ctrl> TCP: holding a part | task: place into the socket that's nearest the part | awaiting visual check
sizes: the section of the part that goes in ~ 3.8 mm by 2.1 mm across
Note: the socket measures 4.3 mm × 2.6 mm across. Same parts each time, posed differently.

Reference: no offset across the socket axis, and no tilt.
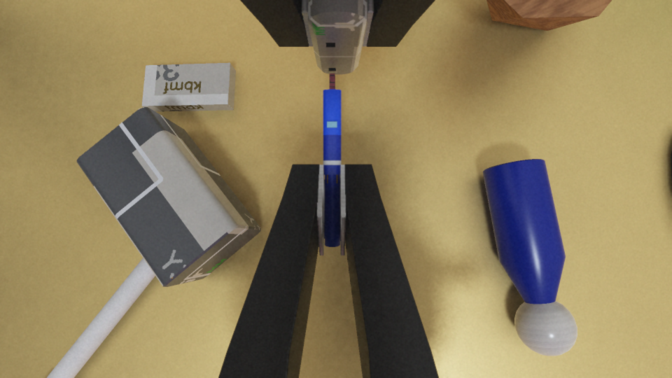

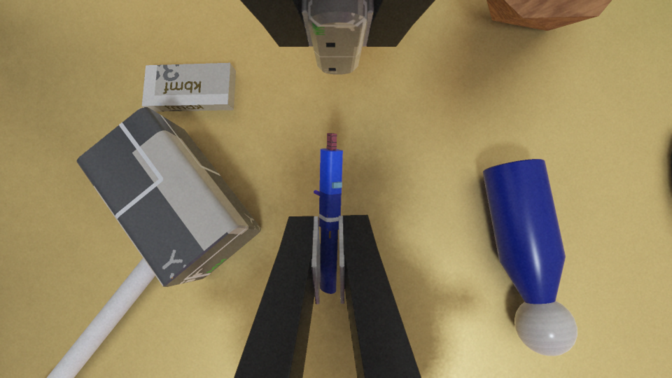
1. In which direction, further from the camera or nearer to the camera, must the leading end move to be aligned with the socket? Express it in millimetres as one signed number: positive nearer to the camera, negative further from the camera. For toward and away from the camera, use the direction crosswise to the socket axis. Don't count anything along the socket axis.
0.0

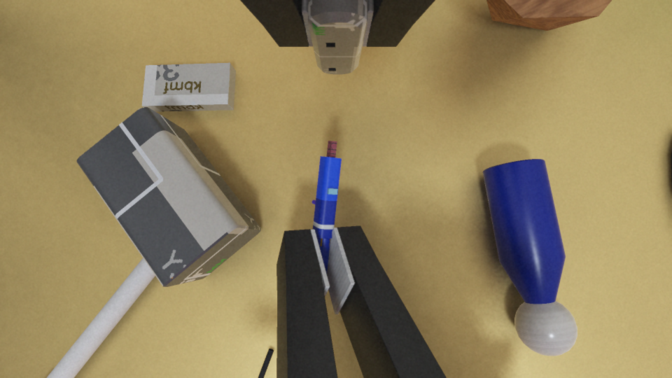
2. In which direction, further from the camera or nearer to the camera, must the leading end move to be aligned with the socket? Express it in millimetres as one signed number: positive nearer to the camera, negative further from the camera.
3.0

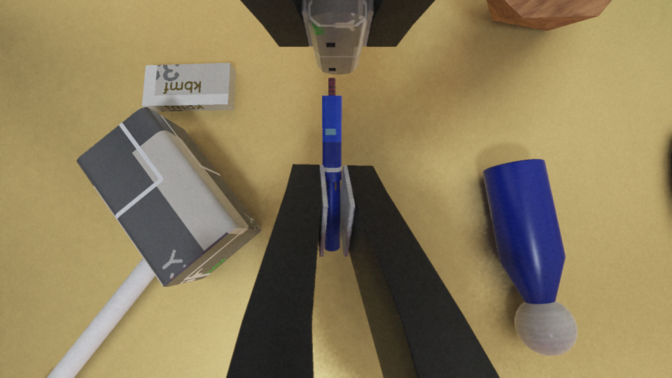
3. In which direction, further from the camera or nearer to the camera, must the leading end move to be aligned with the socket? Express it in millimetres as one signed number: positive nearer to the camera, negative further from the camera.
-4.9

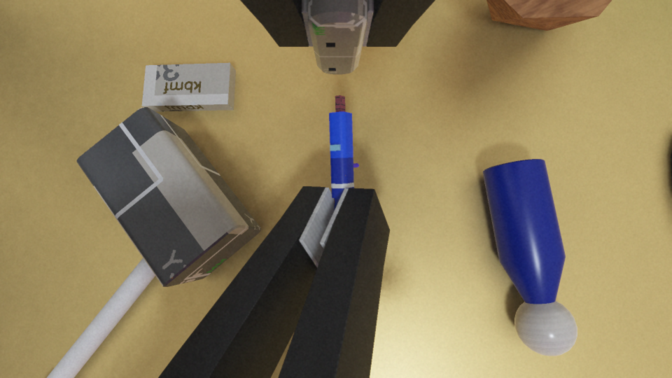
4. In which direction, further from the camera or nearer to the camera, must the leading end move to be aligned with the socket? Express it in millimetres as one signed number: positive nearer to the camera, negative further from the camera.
-2.6

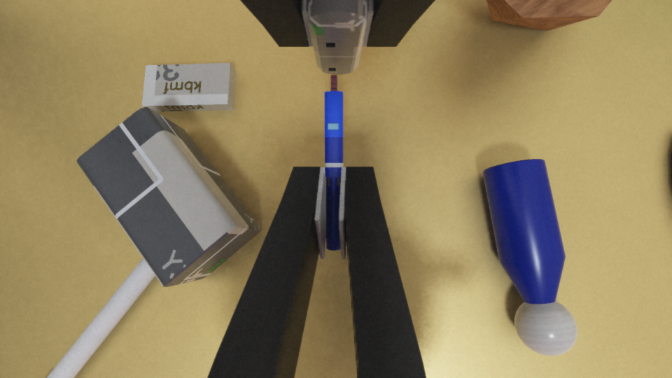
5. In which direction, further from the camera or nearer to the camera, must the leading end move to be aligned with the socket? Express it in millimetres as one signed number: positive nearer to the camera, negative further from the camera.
-1.5

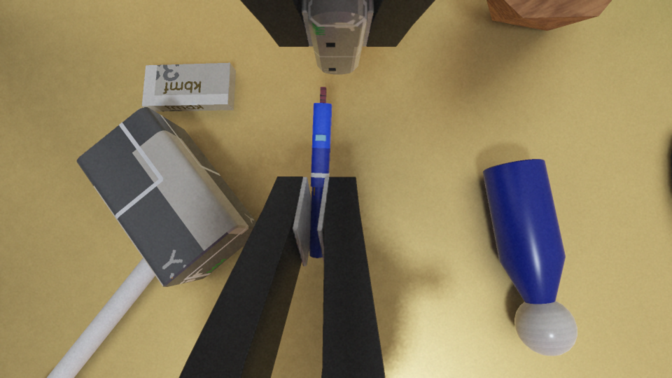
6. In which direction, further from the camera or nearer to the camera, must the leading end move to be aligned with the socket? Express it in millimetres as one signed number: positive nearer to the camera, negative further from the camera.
0.9

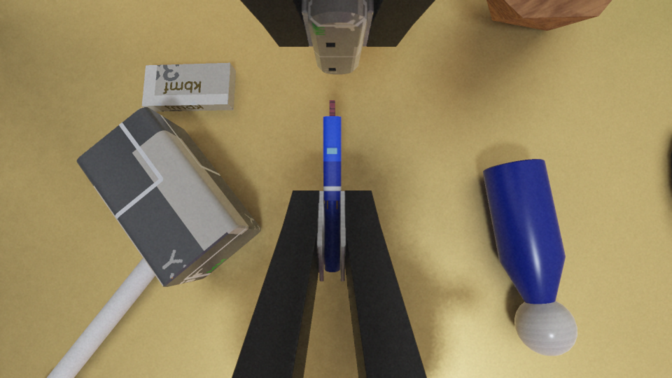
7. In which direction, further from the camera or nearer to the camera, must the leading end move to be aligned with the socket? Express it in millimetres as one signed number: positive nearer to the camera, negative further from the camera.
0.2
